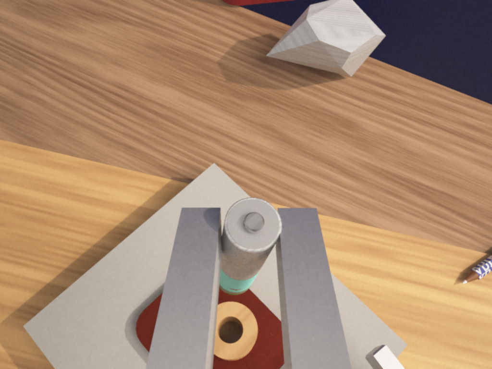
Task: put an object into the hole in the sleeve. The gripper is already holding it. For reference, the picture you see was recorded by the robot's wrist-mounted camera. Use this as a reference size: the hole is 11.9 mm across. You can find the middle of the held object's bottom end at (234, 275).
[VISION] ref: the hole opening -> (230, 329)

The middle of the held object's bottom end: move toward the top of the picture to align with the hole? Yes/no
No
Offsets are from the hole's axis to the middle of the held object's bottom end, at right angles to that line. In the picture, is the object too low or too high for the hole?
It's too high in the picture.
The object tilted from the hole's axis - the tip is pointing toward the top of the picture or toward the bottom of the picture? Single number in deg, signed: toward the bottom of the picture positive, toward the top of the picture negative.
1
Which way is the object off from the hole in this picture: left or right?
right
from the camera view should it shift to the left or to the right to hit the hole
to the left
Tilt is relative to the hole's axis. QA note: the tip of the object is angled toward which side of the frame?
Left
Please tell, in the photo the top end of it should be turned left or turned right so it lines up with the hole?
left
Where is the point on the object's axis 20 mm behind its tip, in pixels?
(241, 257)
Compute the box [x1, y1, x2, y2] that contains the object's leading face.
[215, 257, 252, 294]
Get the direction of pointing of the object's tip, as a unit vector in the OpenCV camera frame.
[-0.10, 0.41, 0.91]
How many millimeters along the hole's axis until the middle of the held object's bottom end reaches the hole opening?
Hard to tell when looking along the axis: probably 72 to 94 mm. A side view would settle it.
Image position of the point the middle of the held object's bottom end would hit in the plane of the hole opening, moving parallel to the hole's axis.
(236, 314)
